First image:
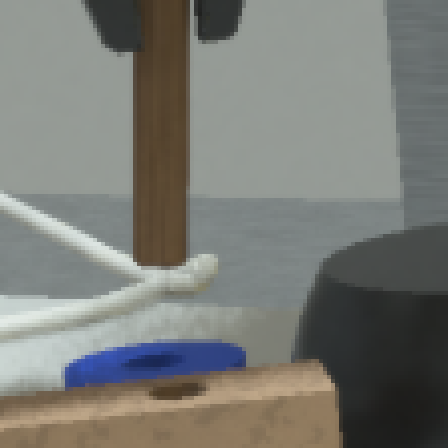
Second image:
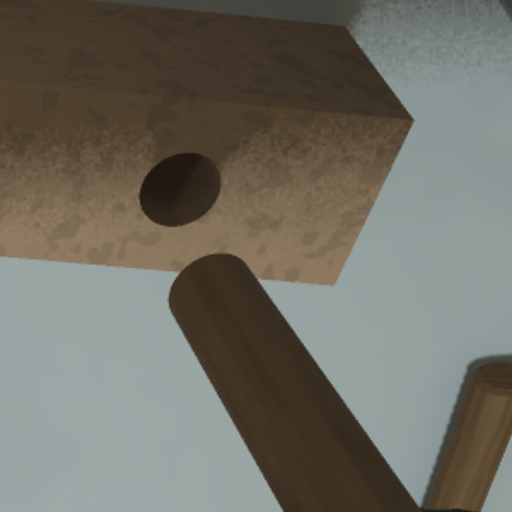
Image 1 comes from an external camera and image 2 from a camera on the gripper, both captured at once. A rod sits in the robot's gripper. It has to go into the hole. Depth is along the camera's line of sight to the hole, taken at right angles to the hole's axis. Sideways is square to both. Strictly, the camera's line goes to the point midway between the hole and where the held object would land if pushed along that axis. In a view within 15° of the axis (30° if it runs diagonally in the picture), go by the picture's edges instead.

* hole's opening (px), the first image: (178, 391)
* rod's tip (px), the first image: (160, 266)
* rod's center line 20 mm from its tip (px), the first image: (160, 142)
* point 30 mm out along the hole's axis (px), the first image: (160, 211)
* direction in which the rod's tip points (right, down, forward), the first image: [0.00, 0.99, 0.13]
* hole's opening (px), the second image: (180, 190)
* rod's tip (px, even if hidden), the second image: (206, 286)
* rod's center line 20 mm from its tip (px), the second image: (274, 393)
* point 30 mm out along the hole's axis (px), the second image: (231, 335)
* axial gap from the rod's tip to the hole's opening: 21 mm
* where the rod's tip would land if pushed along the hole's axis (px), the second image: (173, 190)
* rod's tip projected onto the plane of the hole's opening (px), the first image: (173, 392)

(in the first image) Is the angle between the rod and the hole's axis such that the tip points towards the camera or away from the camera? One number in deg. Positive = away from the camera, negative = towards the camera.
-4

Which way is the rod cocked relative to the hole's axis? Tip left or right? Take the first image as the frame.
left

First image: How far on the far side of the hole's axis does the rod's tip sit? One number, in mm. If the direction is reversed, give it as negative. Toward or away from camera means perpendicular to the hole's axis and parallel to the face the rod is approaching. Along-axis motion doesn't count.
0

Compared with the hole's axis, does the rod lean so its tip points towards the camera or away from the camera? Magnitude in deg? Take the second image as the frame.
0 degrees

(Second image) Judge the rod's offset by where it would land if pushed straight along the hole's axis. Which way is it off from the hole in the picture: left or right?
Left
